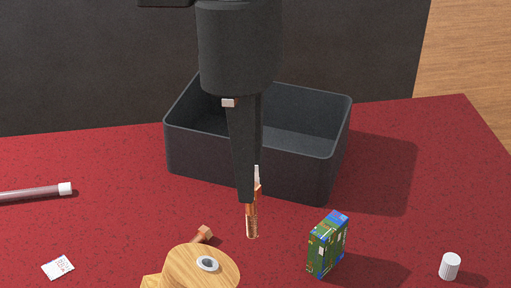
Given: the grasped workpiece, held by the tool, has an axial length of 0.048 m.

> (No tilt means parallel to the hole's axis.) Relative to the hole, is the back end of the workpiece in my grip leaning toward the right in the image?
No

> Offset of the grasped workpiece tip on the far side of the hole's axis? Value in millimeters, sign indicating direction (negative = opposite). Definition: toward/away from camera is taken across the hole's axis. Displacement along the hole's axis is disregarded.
33

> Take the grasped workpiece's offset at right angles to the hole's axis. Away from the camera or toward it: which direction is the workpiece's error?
Away from the camera.
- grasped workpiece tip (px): (252, 235)
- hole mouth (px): (208, 262)
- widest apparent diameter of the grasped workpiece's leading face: 12 px
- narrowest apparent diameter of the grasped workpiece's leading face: 6 px
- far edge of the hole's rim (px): (209, 259)
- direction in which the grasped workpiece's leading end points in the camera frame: [0.04, 0.90, 0.43]
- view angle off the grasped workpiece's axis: 56°
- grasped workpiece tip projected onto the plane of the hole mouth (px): (246, 251)
